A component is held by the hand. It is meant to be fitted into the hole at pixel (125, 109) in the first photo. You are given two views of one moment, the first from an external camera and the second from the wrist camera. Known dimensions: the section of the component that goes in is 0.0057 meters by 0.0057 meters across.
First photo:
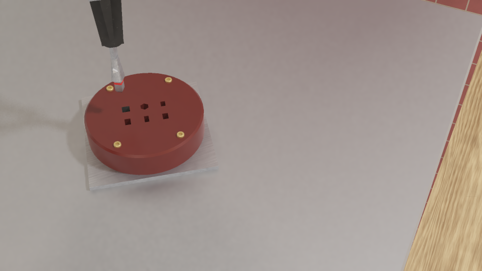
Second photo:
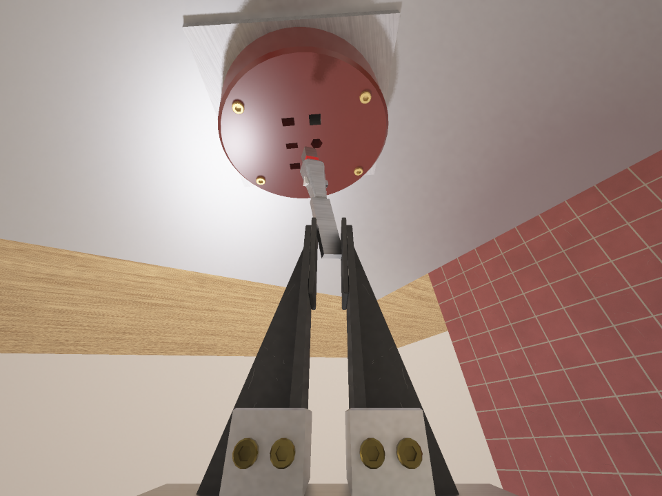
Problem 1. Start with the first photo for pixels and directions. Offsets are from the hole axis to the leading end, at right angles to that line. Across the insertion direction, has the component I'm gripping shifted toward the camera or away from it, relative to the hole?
It has shifted toward the camera.
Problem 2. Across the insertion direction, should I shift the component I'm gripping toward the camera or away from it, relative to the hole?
I should shift it away from the camera.
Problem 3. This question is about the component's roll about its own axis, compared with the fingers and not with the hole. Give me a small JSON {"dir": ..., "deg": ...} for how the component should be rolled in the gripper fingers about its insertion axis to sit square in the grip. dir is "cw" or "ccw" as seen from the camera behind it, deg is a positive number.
{"dir": "ccw", "deg": 20}
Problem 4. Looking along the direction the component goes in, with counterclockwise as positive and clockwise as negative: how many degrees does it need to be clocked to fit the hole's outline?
21°
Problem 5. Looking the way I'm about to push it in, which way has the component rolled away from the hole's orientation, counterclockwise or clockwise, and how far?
Clockwise, 21°.
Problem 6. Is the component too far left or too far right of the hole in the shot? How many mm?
Left, 2 mm
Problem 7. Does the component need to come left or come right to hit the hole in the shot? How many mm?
Right, 2 mm
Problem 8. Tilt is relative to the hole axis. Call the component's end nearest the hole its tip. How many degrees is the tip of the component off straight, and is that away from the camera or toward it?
4°, toward the camera
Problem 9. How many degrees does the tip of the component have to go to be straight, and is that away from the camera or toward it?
4°, away from the camera
